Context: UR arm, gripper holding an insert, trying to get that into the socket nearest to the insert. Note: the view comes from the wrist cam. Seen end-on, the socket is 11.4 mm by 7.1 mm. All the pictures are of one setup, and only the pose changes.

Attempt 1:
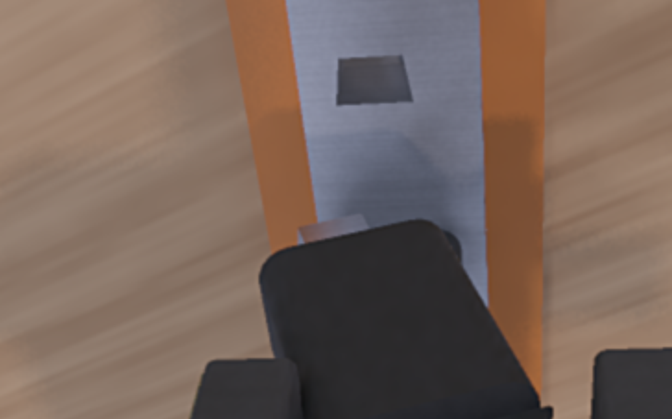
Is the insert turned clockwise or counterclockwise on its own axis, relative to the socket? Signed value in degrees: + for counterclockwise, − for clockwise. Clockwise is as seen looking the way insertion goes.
0
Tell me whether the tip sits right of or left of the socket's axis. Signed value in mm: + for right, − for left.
-1.9
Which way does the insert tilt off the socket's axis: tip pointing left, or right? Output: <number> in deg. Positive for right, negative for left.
-19
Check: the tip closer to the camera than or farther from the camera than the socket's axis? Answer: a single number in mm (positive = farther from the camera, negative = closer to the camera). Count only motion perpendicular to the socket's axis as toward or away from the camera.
+10.7
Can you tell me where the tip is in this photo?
(331, 240)

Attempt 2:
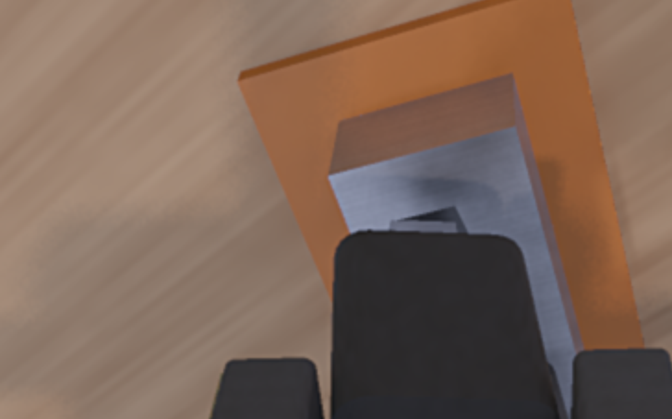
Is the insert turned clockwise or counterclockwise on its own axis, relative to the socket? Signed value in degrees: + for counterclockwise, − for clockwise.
-21
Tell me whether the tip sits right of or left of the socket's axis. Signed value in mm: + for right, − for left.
-1.2
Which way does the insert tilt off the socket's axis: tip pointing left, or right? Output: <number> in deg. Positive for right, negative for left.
-5
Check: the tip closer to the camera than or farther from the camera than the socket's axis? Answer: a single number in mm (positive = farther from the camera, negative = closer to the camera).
-3.8
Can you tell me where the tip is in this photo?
(421, 241)

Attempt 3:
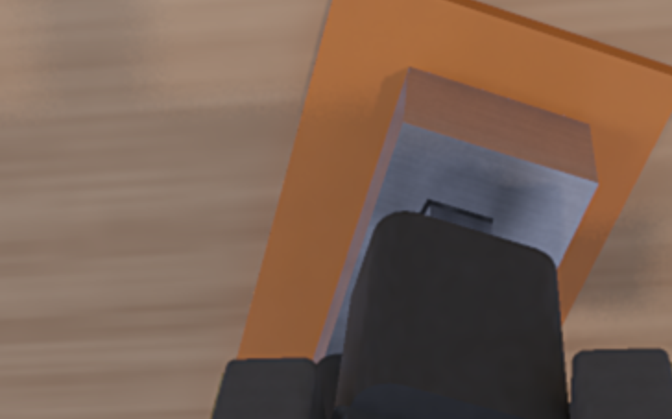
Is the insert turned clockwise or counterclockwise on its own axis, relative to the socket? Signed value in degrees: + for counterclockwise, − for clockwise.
0
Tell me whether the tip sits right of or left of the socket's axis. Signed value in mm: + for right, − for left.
+0.2
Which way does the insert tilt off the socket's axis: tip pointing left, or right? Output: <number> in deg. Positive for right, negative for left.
0
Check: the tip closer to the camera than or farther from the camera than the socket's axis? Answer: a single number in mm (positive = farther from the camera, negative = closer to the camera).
+0.2
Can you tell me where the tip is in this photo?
(453, 232)

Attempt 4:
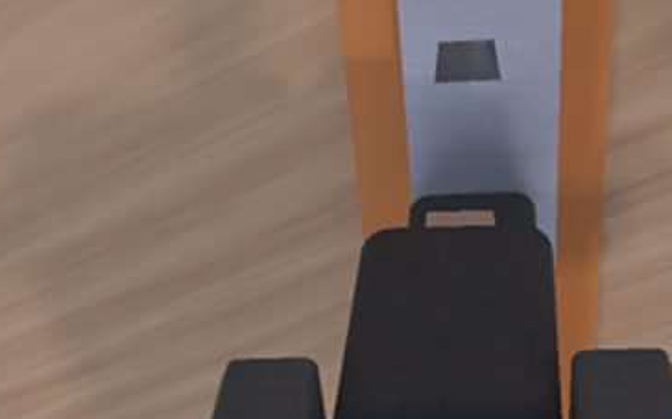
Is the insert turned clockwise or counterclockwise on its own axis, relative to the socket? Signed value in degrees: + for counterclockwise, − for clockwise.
0
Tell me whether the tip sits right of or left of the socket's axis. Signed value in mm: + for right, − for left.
0.0
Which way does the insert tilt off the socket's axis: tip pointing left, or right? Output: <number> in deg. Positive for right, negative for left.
+1
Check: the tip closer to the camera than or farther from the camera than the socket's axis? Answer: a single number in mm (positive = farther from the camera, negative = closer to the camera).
+0.3
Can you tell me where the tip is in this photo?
(460, 231)
